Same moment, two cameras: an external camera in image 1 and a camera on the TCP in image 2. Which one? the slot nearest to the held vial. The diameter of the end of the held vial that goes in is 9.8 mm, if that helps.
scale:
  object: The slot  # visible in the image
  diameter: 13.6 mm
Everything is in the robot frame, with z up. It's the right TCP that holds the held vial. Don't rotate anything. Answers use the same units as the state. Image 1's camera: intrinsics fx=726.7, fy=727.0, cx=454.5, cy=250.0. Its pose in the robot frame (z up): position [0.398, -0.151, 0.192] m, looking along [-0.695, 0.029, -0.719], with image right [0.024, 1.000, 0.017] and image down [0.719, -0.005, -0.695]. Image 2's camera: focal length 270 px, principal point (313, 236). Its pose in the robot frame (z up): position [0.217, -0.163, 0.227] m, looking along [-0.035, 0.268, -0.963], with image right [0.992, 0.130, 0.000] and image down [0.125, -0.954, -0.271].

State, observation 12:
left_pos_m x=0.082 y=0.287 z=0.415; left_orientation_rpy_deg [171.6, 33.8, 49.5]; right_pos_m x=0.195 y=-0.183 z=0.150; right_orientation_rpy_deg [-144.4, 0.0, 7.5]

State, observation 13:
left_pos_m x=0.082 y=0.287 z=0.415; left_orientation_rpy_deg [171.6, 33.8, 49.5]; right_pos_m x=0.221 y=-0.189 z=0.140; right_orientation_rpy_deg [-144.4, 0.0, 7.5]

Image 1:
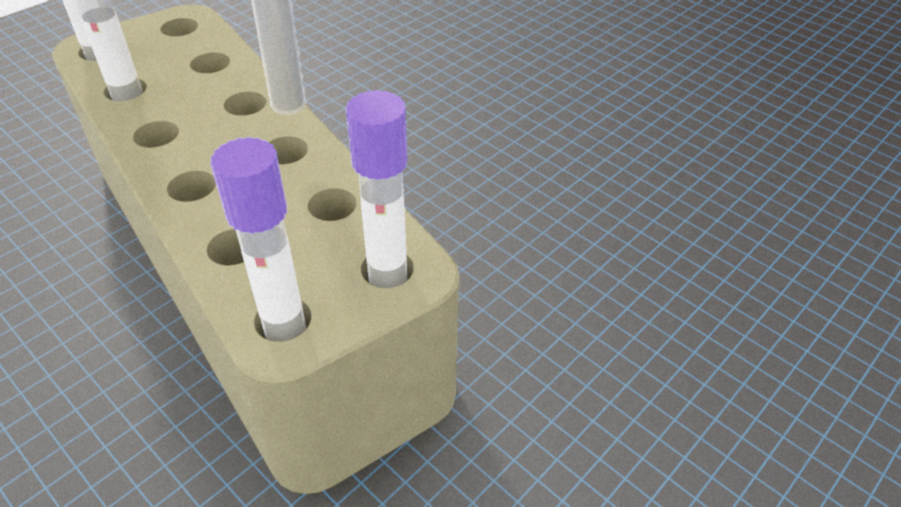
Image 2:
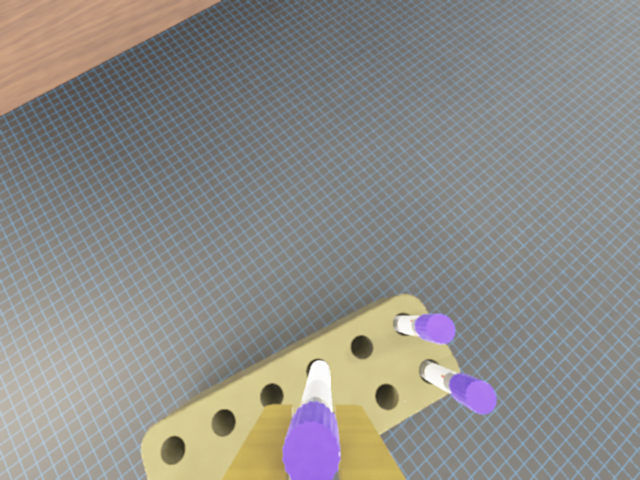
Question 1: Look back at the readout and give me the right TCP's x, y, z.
x=0.221 y=-0.189 z=0.140
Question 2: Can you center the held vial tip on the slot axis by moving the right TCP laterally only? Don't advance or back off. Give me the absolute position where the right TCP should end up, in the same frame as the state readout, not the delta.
x=0.220 y=-0.192 z=0.140
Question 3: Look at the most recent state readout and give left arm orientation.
[171.6, 33.8, 49.5]
